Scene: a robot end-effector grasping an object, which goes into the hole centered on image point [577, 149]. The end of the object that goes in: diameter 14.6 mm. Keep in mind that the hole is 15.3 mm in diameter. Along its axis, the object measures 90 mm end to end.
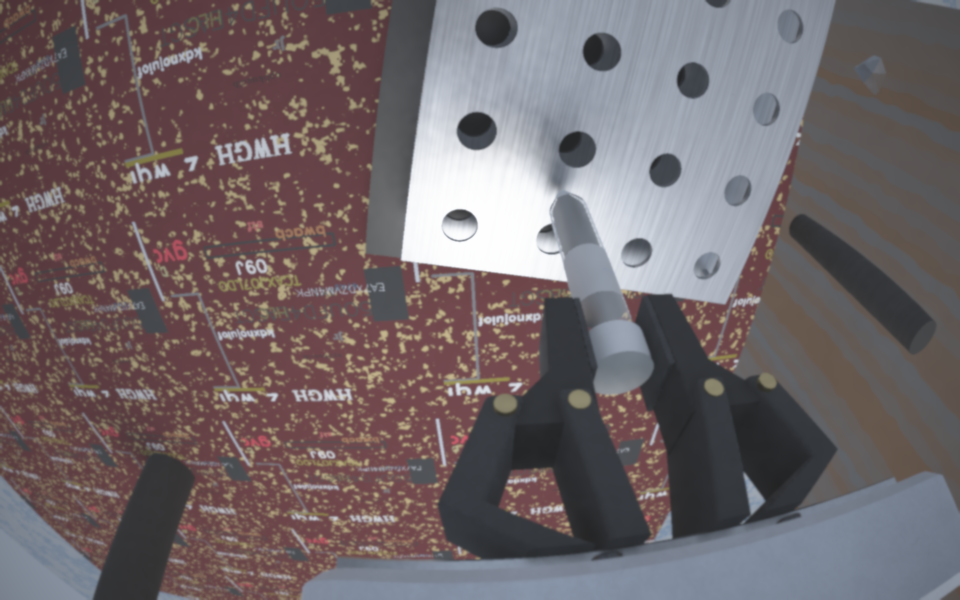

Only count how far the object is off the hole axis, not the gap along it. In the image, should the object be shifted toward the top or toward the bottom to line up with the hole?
Toward the top

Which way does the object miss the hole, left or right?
left

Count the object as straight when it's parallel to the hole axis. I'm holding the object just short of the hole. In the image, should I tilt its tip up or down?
Down

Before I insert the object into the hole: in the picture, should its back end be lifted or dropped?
Lifted

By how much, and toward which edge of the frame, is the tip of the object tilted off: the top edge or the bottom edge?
9° toward the top edge
